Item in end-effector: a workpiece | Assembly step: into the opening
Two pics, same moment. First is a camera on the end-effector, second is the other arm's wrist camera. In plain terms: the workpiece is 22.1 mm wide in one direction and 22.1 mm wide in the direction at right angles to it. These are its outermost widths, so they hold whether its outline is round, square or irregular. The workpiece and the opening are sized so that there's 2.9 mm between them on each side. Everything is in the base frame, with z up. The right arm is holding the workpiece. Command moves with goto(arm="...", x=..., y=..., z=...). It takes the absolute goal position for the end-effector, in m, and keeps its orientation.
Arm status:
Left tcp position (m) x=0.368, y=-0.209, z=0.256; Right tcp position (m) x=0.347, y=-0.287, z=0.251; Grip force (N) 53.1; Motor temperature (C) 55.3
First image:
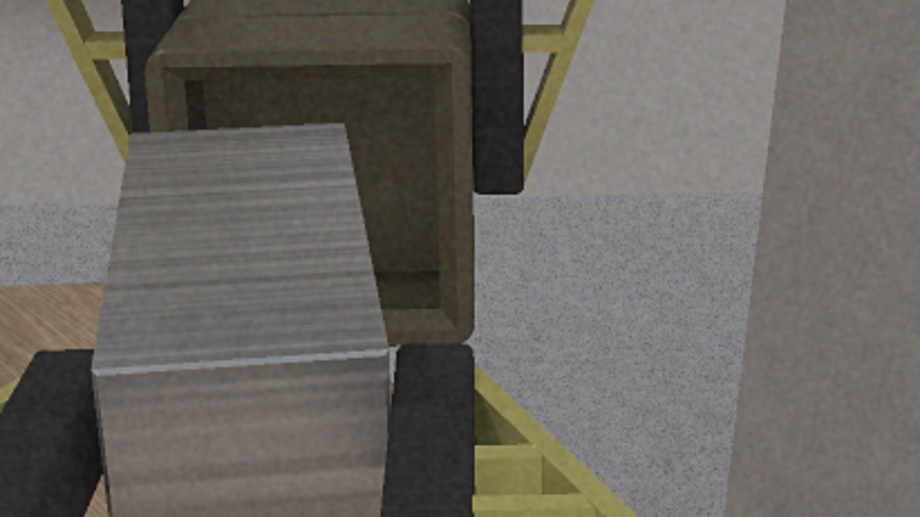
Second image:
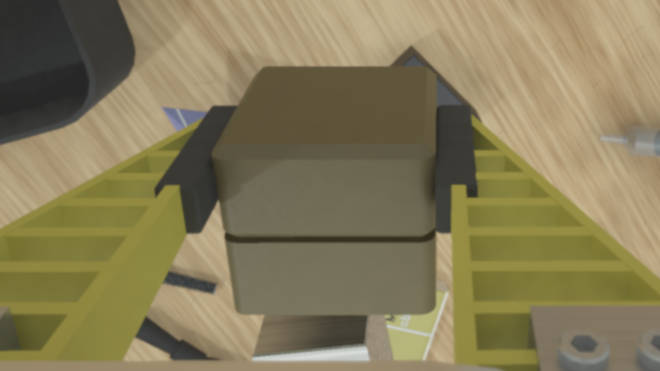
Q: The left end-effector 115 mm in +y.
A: goto(arm="left", x=0.368, y=-0.094, z=0.256)
